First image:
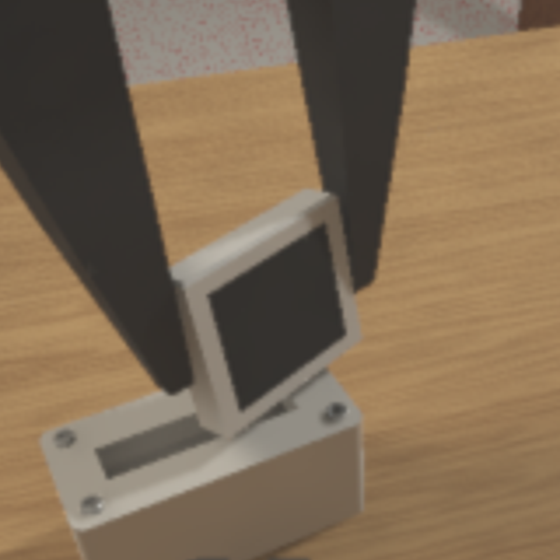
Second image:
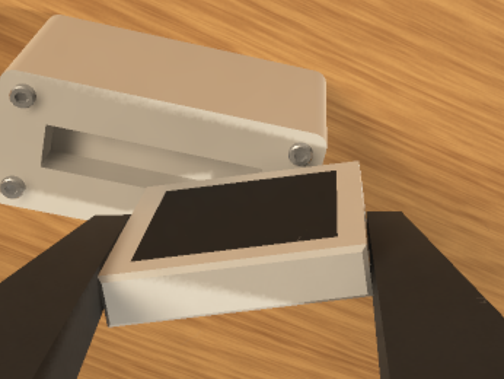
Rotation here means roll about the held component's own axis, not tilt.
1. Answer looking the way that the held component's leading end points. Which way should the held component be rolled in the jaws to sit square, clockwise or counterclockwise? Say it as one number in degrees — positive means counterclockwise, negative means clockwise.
-7
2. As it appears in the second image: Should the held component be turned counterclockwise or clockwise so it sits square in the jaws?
Clockwise
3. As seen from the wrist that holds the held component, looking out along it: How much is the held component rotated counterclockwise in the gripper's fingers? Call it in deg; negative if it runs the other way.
+7
